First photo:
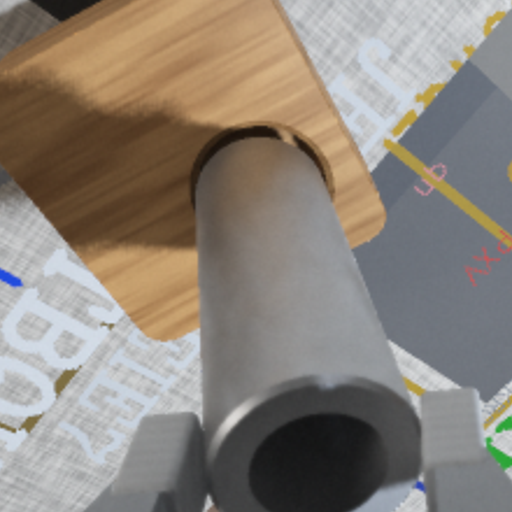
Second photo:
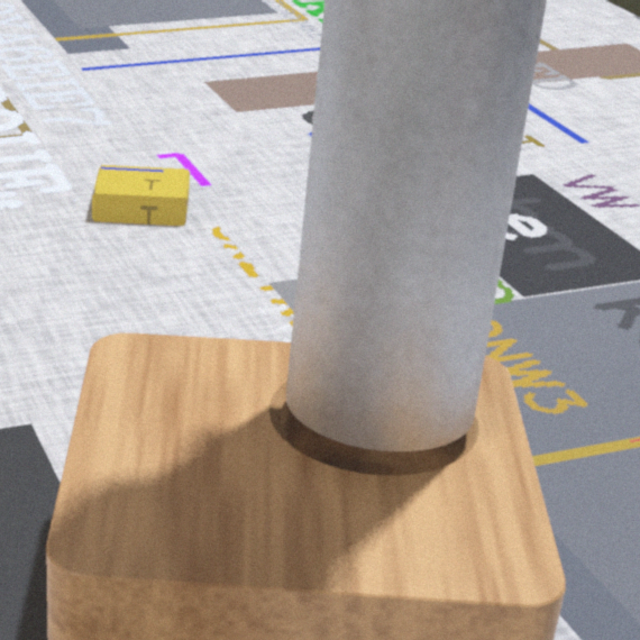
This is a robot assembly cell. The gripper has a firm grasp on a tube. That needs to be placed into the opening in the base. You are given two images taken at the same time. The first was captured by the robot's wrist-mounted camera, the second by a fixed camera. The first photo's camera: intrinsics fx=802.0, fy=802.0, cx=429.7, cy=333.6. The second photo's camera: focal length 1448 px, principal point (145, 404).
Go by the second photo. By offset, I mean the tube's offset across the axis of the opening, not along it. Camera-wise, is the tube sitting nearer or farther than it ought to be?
nearer
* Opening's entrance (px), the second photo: (373, 416)
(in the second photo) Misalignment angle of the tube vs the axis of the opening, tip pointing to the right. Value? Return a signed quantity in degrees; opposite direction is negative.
0
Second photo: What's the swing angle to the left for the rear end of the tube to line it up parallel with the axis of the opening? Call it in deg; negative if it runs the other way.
0
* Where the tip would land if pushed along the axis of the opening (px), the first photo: (261, 194)
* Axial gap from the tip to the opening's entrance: 4 mm
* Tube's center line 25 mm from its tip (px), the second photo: (395, 282)
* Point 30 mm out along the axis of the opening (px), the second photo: (390, 276)
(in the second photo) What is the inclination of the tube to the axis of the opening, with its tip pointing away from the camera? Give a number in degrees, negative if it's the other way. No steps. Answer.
-3
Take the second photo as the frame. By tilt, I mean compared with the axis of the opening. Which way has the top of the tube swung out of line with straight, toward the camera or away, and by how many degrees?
Away from the camera, 3°
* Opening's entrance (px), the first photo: (263, 191)
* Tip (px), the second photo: (379, 402)
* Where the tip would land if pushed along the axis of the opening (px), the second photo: (377, 419)
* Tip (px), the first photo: (262, 199)
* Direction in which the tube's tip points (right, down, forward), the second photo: [-0.04, 0.87, 0.49]
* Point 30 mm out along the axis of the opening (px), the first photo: (268, 236)
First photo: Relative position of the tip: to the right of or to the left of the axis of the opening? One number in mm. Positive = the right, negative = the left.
-1
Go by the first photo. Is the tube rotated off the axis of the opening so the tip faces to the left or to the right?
Left
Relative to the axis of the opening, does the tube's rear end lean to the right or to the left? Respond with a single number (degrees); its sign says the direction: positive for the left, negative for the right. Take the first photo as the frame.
-3
